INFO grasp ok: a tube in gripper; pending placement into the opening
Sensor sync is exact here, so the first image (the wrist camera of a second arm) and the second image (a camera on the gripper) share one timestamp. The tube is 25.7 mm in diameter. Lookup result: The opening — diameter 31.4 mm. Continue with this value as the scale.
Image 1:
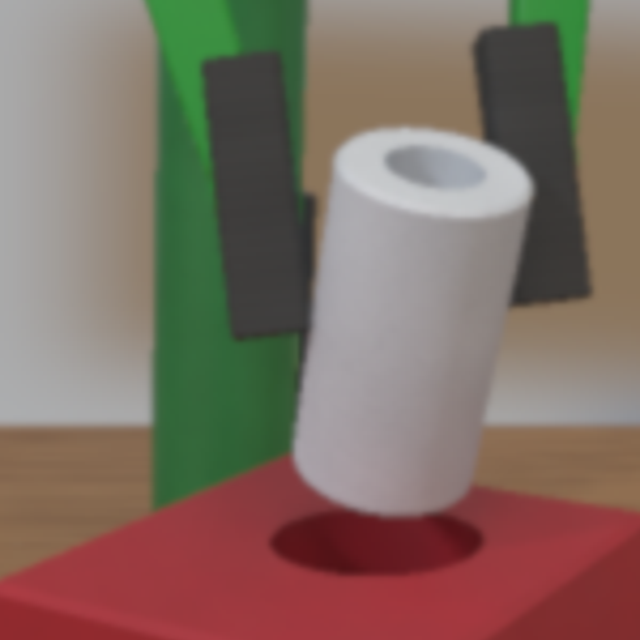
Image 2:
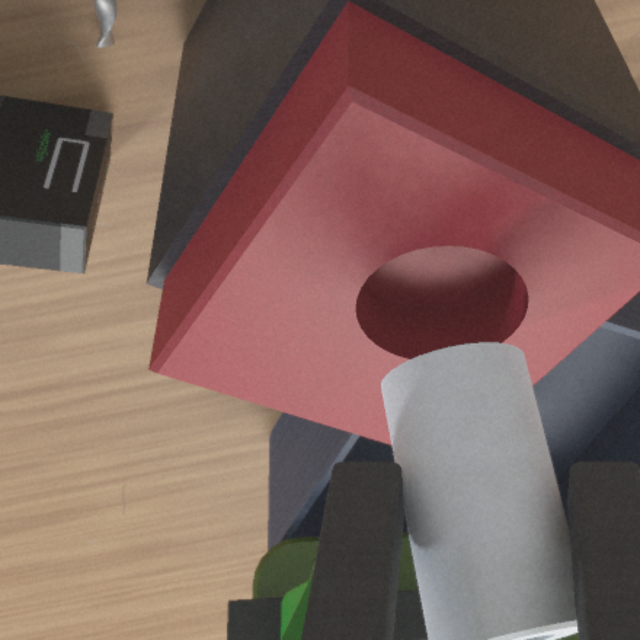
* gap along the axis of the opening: 13 mm
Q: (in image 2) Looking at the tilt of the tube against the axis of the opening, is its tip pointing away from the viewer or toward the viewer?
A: toward
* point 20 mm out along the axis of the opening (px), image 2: x=450, y=396
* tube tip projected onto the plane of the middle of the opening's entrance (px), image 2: x=448, y=318
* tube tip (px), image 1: x=383, y=461
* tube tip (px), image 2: x=453, y=372
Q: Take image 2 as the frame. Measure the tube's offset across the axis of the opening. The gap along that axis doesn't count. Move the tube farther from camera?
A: No
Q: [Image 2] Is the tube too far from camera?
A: Yes
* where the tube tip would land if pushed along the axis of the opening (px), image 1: x=384, y=546
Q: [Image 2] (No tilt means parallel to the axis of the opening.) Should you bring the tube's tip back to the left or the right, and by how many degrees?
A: The right, 7°
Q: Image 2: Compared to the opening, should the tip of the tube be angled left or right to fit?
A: Right.
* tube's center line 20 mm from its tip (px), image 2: x=478, y=483
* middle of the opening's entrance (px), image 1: x=376, y=539
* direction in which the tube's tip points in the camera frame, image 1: [-0.15, 0.83, 0.53]
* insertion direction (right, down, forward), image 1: [0.01, 0.97, 0.26]
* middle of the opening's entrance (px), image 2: x=442, y=307
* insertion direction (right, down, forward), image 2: [-0.10, -0.73, 0.67]
